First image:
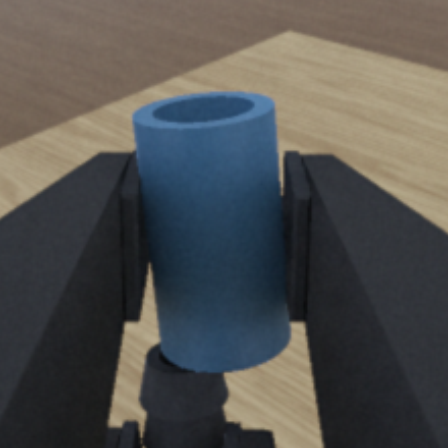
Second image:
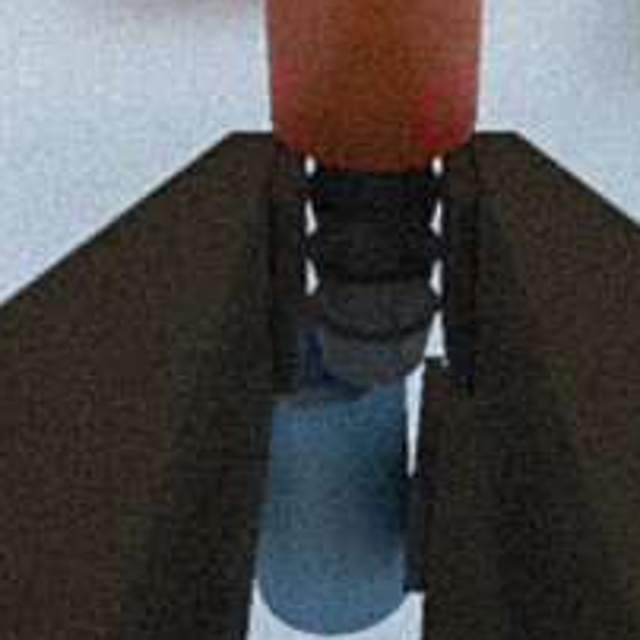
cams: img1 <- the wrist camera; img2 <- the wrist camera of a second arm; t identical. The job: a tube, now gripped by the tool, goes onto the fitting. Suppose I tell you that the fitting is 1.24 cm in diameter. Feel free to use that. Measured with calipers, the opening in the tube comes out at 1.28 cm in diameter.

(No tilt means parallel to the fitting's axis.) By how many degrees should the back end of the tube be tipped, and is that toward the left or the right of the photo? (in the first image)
3°, toward the right.
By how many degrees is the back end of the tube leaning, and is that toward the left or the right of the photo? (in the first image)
3°, toward the left.
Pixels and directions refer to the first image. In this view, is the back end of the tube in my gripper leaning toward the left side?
Yes
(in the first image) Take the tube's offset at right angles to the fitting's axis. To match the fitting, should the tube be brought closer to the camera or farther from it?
Closer
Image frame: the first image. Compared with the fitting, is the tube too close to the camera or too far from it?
Too far
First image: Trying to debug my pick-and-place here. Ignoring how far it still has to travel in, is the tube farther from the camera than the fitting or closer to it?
Farther
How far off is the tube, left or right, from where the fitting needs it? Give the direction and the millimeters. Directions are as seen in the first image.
6 mm right
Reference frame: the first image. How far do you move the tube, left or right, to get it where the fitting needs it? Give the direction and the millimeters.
6 mm left
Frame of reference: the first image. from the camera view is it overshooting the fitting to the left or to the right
to the right
